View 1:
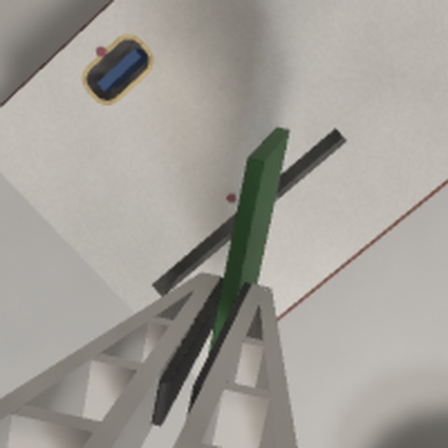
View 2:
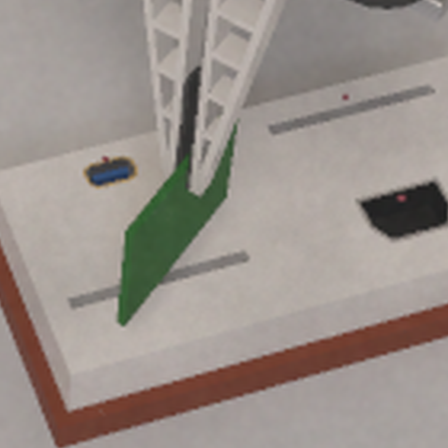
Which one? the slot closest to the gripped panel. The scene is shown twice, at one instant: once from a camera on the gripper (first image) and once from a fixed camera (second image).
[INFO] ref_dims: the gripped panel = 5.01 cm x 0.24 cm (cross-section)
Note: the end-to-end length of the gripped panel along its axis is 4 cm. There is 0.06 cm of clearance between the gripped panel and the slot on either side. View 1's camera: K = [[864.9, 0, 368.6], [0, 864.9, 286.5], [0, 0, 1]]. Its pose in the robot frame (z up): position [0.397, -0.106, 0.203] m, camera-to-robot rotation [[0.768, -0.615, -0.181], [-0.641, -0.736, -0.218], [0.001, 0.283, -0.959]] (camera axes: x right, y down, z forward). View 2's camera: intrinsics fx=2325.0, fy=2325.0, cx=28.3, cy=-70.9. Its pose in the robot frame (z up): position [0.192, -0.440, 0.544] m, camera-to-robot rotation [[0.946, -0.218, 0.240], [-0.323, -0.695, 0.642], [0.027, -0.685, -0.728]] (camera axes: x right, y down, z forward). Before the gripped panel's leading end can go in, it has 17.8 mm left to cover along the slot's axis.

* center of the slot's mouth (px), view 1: (246, 214)
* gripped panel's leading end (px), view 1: (256, 259)
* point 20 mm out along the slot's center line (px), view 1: (232, 236)
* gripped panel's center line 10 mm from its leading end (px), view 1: (249, 273)
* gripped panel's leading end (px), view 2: (172, 259)
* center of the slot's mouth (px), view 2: (159, 279)
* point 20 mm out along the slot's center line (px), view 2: (164, 235)
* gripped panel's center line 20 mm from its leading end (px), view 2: (178, 213)
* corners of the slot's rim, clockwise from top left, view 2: (67, 298), (245, 250), (250, 260), (71, 309)
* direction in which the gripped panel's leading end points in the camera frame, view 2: [-0.03, 0.69, 0.73]
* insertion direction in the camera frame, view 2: [-0.03, 0.69, 0.73]
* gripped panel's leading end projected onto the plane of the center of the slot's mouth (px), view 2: (168, 298)
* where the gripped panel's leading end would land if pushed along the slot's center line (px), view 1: (267, 237)
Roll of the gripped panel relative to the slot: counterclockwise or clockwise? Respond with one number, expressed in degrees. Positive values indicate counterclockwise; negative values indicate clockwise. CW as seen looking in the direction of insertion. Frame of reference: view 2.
37
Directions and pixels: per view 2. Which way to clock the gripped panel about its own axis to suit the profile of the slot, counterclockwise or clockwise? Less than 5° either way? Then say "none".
clockwise
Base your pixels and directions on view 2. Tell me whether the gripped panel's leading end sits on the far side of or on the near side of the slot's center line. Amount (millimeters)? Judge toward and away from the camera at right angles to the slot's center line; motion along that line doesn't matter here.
6 mm to the near side
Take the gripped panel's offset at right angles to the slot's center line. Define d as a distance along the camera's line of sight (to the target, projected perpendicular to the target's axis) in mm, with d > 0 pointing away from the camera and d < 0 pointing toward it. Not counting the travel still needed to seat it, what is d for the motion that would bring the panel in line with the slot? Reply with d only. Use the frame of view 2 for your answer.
6
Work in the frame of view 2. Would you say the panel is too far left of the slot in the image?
No
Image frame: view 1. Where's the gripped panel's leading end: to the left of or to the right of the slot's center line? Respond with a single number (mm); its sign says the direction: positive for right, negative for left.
4
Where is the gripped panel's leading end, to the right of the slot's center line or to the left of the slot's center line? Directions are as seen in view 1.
right
